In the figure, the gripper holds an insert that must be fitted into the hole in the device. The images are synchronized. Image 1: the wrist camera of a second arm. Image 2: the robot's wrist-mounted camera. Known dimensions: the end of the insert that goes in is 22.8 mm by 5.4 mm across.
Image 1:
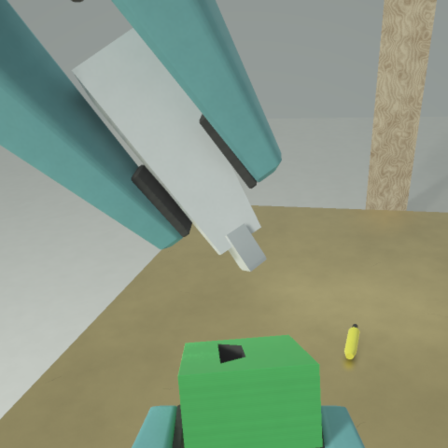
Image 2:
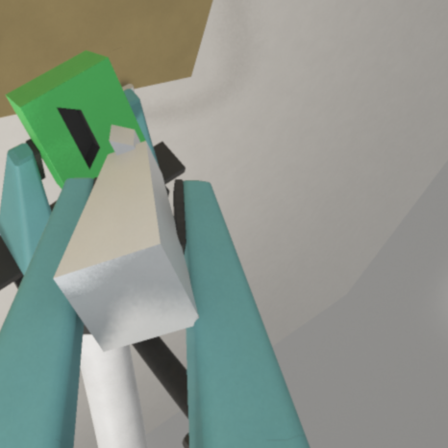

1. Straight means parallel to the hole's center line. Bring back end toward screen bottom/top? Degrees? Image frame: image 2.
Toward screen top, 11.6°
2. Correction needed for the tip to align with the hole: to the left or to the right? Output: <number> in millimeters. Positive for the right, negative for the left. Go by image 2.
-8.3
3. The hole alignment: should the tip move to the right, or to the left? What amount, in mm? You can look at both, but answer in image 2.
8.3 mm left
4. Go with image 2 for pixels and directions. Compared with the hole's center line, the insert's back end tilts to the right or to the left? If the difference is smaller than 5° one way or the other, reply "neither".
left
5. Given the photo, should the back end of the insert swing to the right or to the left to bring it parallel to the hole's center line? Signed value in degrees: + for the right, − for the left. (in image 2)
+27.2
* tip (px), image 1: (254, 265)
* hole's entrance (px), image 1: (231, 351)
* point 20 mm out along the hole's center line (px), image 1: (225, 278)
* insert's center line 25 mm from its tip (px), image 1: (198, 179)
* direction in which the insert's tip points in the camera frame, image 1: [0.55, 0.81, 0.19]
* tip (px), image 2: (135, 151)
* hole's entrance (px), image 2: (82, 134)
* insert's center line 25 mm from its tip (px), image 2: (133, 203)
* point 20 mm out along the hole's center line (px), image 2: (106, 152)
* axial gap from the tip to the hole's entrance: 23.0 mm
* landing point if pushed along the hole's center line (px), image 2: (105, 131)
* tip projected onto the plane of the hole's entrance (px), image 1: (259, 352)
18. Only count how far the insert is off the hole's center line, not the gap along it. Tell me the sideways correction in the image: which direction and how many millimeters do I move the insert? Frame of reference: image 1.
Left, 7.7 mm
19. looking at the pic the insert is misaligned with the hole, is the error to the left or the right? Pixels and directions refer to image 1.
to the right
